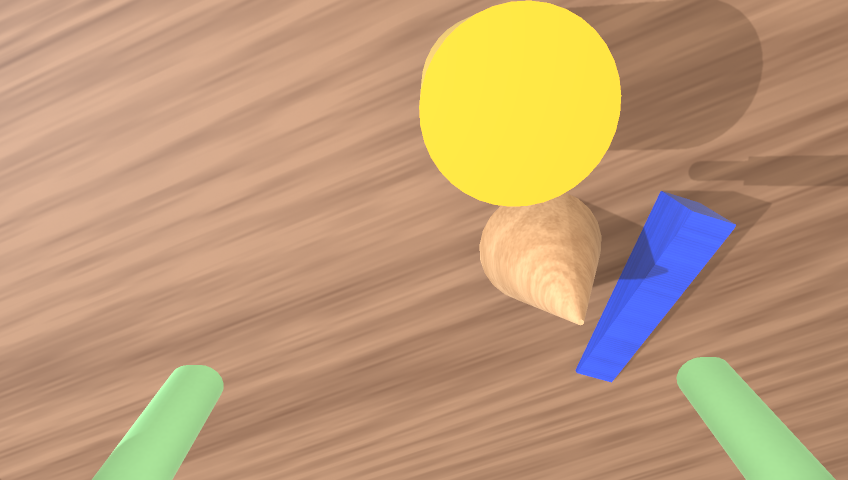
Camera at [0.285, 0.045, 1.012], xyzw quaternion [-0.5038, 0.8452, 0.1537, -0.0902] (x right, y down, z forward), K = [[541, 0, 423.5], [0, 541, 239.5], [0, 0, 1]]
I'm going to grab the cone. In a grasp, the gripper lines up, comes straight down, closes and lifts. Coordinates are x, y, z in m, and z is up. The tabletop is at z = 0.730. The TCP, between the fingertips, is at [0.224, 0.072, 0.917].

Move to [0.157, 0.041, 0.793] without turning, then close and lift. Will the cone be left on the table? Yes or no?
No

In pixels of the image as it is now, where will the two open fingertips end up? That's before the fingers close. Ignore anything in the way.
[463, 301] and [672, 297]

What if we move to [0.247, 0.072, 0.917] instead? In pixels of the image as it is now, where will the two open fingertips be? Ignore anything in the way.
[155, 296] and [637, 288]
